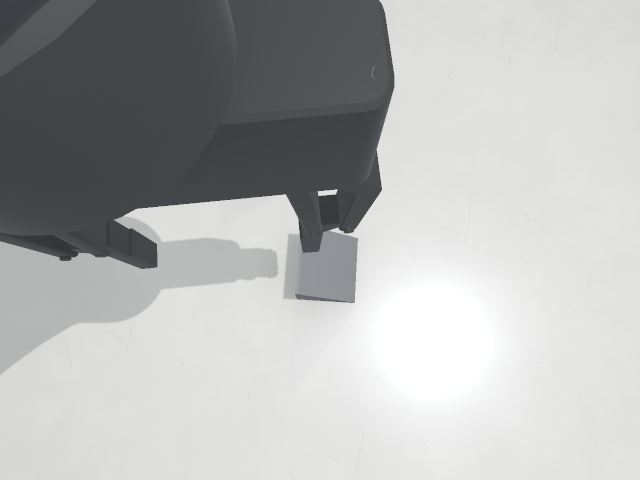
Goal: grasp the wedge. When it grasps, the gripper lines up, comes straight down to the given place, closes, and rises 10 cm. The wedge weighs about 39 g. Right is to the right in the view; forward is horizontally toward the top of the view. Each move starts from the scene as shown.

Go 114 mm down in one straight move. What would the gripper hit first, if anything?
The wedge

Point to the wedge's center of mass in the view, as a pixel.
(319, 265)

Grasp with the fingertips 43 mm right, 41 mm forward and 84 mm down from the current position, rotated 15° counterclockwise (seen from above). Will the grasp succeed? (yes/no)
no

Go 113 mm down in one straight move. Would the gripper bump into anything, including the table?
Yes.

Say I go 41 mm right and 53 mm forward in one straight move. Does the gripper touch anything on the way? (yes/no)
no

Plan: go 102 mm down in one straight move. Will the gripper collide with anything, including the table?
Yes.
